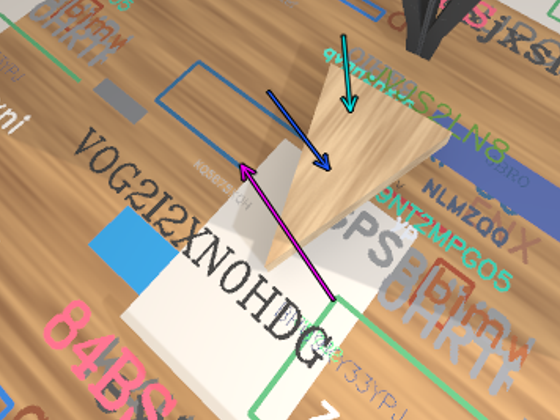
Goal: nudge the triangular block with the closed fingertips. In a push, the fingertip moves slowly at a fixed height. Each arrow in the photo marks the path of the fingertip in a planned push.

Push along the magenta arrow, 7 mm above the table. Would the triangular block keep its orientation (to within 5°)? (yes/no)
no

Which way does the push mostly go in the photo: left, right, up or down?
up

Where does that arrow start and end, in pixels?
From (333, 299) to (241, 165)
